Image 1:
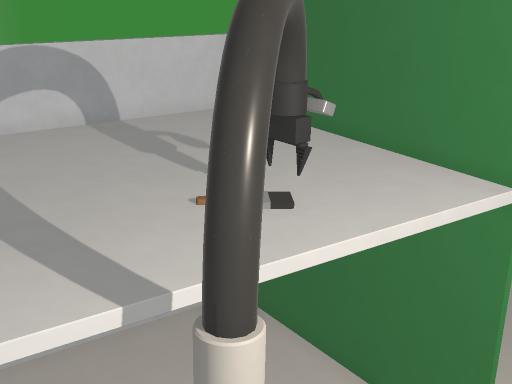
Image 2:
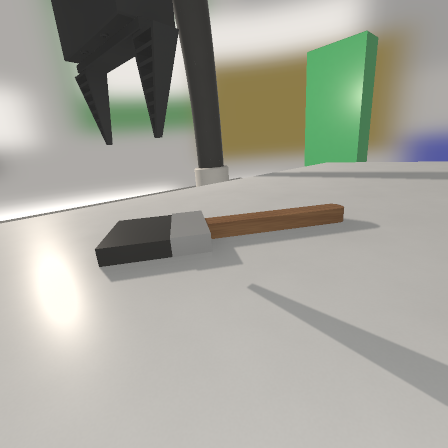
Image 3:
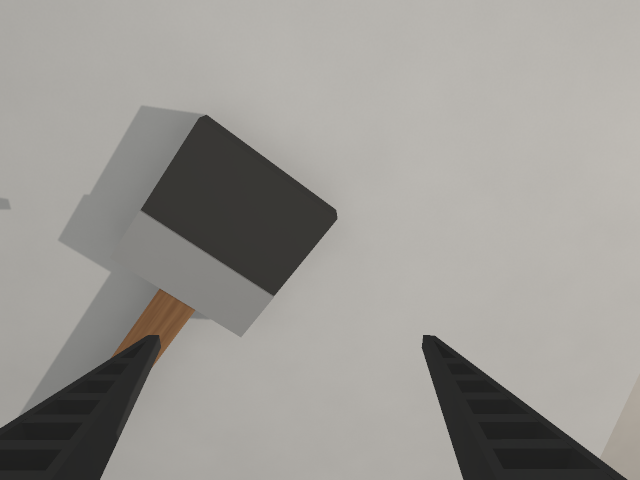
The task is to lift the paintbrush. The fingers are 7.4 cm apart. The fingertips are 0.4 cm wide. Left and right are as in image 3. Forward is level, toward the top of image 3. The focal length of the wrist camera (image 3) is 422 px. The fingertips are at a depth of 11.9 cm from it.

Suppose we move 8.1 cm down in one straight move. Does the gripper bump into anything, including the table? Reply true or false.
true

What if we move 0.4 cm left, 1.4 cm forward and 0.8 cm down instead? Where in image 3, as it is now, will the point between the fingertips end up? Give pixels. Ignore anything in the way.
(279, 284)

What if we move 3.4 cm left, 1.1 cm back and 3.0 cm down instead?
(202, 316)

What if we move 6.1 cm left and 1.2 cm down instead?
(94, 318)

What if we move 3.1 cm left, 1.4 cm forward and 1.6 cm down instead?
(192, 271)

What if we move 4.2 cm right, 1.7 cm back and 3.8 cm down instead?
(409, 319)

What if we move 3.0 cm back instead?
(294, 423)

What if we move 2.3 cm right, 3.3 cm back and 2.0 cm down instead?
(362, 384)

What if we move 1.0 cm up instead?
(289, 364)
